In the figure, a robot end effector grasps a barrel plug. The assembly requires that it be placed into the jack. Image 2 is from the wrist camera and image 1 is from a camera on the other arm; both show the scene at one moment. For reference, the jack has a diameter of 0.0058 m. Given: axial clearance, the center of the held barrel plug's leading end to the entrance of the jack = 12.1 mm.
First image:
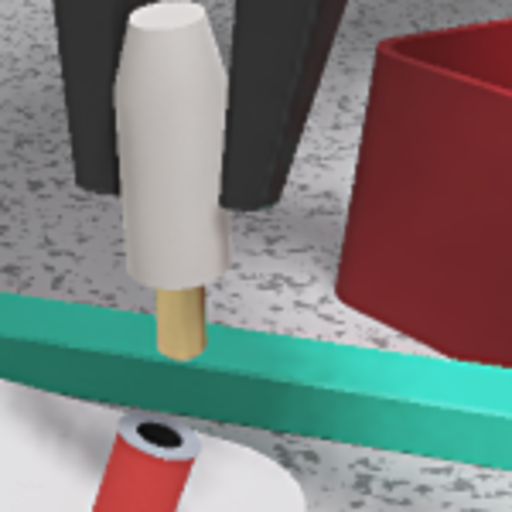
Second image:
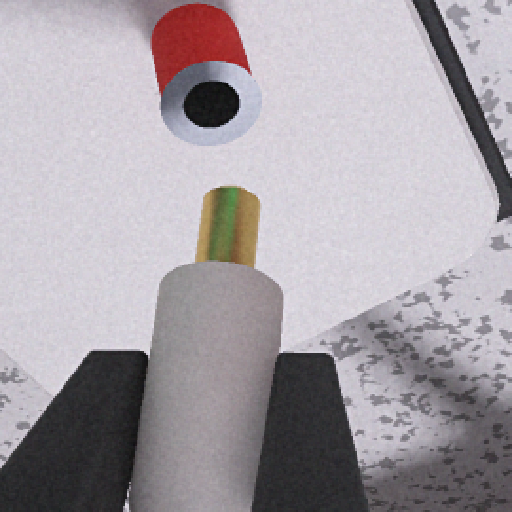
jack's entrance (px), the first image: (159, 435)
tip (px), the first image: (182, 350)
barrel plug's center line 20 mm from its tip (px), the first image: (175, 186)
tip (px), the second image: (232, 196)
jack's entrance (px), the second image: (211, 104)
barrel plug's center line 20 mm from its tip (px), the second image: (211, 384)
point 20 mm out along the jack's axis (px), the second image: (244, 230)
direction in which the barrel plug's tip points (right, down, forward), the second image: [0.01, -0.84, 0.54]
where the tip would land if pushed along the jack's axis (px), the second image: (213, 124)
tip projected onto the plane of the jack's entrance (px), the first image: (151, 442)
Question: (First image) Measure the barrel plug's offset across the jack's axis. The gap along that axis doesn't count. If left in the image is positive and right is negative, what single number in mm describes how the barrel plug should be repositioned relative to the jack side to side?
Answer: -1 mm
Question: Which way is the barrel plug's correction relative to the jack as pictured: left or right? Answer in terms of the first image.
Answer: Right
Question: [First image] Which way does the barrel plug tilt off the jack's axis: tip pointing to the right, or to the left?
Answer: right
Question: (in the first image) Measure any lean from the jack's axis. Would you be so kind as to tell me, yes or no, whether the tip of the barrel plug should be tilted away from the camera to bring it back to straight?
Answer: No
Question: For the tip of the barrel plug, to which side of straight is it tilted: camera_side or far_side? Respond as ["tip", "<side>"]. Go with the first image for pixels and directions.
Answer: ["tip", "far_side"]
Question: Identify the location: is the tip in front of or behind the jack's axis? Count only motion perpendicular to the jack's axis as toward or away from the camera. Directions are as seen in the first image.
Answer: in front
